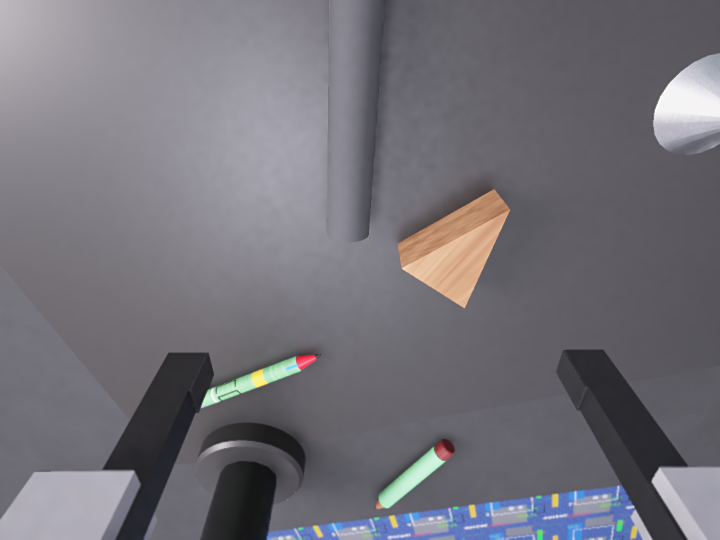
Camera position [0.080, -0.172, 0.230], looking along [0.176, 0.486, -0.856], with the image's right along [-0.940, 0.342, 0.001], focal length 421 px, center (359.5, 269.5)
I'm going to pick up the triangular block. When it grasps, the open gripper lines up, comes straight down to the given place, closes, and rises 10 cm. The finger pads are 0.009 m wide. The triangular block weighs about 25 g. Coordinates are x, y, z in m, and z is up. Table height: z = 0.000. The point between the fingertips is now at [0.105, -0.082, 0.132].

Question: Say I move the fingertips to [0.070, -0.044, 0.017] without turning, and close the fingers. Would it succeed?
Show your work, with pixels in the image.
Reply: Open fingertips: [359, 252] and [547, 251]
Their height above the table: 0.017 m
Way in: clear.
The fingers overlap it by 0.012 m from their tips.
Width at the pads: 0.046 m
Once gripped, the pads press on it about 5° from head-on.
Weight: about 25 g
Center of mass: [452, 251], 0.008 m horizontally from the middle of where it's gripped
The pads can hold that.
Answer: Yes

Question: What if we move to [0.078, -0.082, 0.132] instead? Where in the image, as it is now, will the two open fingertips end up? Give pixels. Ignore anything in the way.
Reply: [290, 340] and [650, 338]

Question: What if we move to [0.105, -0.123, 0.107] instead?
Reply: [169, 216] and [511, 213]
